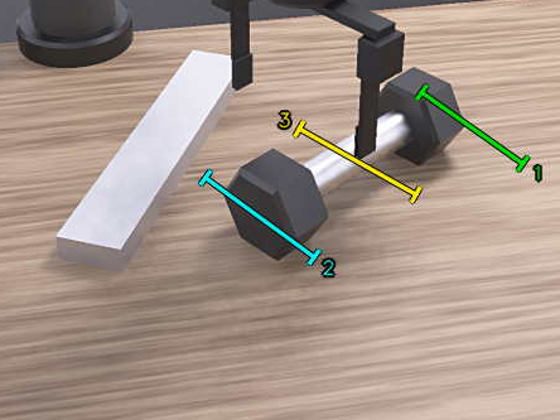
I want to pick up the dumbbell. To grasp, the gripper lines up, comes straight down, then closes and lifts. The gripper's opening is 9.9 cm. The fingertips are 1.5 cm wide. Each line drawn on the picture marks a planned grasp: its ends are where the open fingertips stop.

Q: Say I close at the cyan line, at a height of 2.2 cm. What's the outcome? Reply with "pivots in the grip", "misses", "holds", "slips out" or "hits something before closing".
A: pivots in the grip
